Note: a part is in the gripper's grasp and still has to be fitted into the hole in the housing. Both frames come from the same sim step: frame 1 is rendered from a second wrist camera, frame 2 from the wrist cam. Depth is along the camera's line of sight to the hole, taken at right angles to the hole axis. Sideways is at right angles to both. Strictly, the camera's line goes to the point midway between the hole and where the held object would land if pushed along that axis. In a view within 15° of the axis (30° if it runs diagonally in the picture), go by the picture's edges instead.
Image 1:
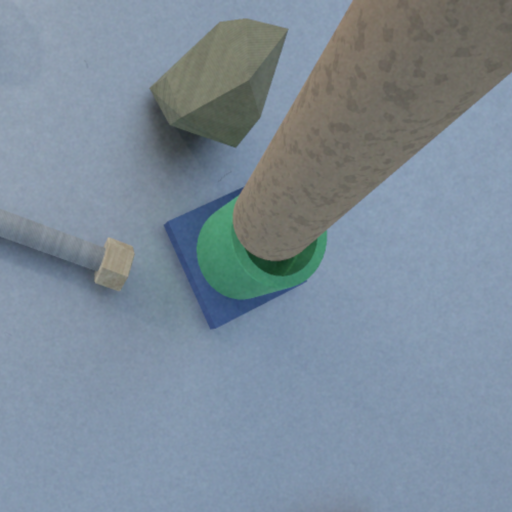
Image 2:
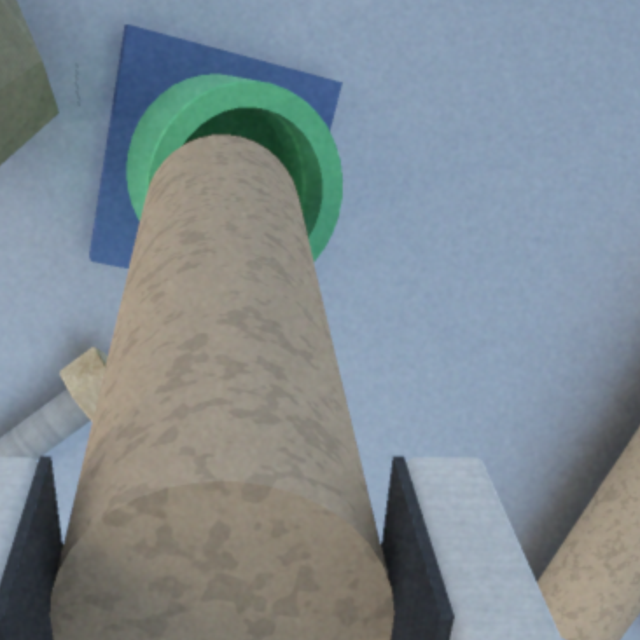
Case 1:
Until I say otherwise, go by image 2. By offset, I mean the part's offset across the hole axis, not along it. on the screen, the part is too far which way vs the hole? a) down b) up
a
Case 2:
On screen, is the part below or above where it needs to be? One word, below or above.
below
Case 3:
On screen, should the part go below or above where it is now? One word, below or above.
above
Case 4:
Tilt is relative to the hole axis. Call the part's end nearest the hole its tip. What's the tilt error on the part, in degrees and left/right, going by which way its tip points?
11° right
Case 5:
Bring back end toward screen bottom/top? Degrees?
Toward screen top, 7°
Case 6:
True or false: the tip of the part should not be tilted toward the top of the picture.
True
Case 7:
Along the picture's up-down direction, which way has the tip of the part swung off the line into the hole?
Upward
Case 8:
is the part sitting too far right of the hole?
no
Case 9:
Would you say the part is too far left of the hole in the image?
Yes
